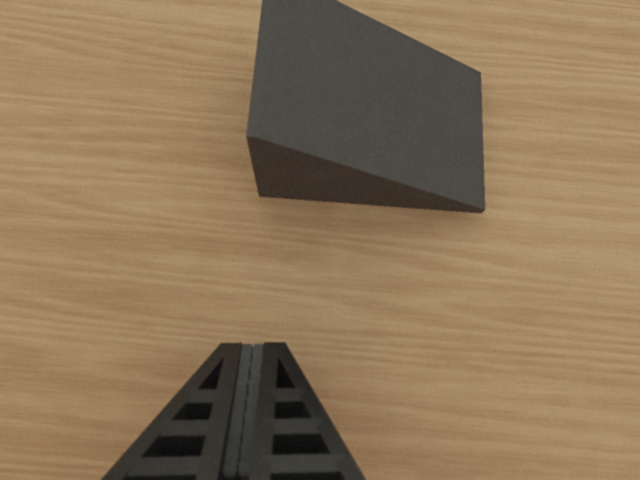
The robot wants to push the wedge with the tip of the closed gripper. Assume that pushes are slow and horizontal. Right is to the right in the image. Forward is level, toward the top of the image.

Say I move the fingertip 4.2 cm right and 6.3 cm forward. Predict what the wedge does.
It slides, and turns counterclockwise by about 40° (seen from above).
